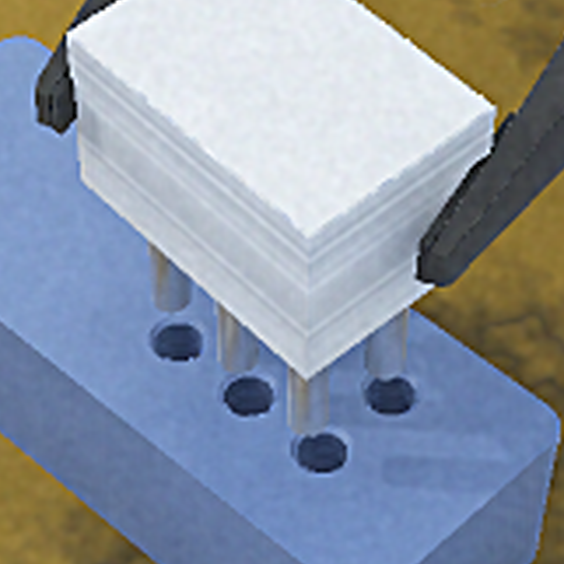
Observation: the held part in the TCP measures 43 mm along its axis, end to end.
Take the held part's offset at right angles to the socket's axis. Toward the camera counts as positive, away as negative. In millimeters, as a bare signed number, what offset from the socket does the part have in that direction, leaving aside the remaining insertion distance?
2.2
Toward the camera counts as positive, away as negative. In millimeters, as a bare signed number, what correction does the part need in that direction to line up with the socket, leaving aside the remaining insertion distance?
-2.2
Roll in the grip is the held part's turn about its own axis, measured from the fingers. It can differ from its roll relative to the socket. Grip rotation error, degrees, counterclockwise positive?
-19°
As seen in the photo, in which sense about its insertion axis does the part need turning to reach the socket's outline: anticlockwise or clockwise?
anticlockwise
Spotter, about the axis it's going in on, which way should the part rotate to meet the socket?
Counterclockwise
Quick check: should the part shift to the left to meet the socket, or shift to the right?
It should shift to the right.
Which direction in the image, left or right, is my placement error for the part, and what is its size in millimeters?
Left, 1.0 mm
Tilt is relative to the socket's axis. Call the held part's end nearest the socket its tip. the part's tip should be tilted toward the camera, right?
yes
